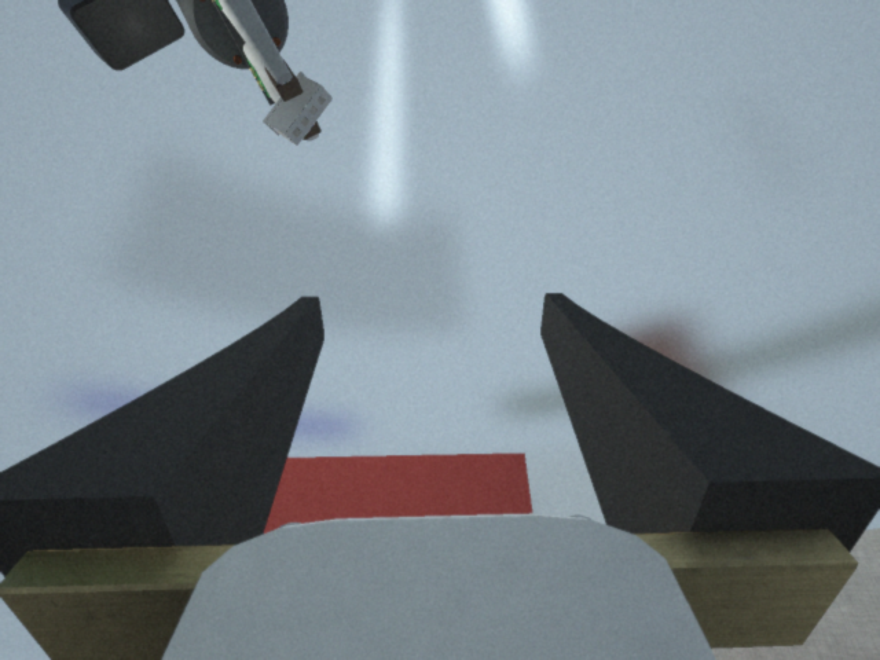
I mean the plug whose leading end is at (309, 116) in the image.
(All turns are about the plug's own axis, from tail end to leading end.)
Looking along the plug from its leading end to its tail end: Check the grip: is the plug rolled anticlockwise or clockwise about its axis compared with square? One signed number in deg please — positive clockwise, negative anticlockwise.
-17
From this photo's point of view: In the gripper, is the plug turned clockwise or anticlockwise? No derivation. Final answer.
anticlockwise
